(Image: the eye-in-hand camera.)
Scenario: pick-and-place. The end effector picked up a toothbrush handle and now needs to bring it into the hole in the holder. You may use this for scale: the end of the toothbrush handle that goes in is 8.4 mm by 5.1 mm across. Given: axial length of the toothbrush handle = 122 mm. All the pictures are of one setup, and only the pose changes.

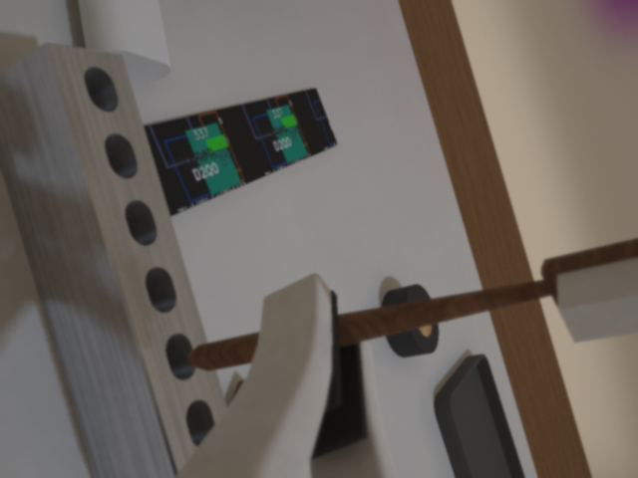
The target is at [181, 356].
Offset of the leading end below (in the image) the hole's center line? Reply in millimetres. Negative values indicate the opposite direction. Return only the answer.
2
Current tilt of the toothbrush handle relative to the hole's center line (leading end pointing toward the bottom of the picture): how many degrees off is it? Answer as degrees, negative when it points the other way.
0
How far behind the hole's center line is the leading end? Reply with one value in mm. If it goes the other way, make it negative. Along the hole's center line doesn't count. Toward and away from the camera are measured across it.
-12
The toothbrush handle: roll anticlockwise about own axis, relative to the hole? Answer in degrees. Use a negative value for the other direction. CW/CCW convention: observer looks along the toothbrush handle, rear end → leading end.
33
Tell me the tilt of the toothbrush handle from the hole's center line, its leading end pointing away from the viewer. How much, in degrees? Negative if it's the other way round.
0
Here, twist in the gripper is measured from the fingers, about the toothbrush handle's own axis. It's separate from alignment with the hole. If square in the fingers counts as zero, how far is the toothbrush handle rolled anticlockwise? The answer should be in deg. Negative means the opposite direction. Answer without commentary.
0
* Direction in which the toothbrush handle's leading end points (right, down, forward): [-0.82, 0.25, 0.52]

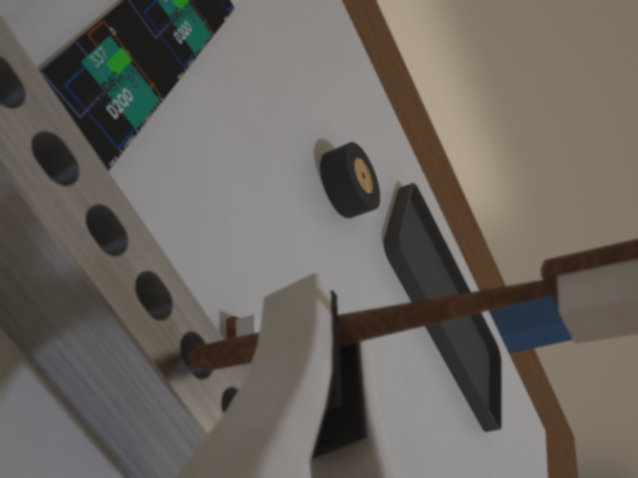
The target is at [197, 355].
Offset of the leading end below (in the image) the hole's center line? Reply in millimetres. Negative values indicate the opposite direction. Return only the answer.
1
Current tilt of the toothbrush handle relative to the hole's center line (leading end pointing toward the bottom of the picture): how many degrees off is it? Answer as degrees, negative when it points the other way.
-3
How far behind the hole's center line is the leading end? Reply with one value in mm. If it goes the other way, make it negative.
-2
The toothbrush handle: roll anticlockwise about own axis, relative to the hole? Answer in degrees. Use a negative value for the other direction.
12
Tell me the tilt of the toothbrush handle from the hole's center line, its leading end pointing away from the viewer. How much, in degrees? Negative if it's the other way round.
5
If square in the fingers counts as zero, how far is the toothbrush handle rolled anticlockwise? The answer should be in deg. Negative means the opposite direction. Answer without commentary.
3
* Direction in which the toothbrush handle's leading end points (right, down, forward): [-0.82, 0.25, 0.52]

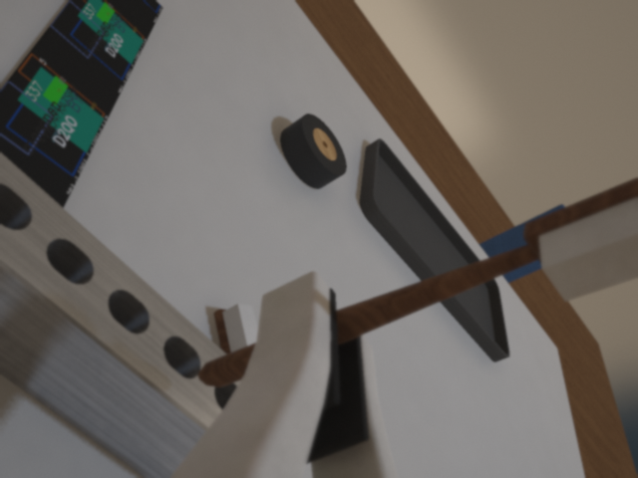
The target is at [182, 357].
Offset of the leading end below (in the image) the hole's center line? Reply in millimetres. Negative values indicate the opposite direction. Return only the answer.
8
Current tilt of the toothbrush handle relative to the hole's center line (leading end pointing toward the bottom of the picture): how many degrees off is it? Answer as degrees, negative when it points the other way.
-3
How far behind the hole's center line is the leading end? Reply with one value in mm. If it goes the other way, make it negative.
-7
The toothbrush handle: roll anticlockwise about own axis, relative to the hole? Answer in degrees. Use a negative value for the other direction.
0
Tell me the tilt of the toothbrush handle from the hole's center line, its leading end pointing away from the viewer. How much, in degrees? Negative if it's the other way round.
4
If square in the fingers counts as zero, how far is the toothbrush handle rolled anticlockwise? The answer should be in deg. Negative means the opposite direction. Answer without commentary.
1
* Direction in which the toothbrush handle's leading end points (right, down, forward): [-0.76, 0.37, 0.53]

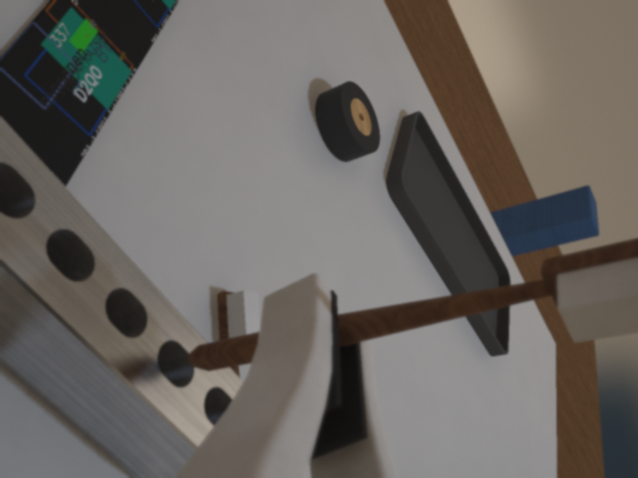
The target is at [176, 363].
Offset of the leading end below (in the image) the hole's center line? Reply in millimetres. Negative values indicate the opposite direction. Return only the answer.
0
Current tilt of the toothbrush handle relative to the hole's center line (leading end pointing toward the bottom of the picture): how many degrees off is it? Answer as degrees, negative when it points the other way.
0
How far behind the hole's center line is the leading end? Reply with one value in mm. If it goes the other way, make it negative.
0
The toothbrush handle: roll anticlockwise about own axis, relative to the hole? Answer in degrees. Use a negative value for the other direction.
0
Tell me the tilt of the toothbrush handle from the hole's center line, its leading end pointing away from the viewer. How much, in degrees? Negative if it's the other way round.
0
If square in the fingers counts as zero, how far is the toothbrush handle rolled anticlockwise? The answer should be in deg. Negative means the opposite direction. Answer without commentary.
0
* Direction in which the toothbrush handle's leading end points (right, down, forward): [-0.82, 0.25, 0.52]
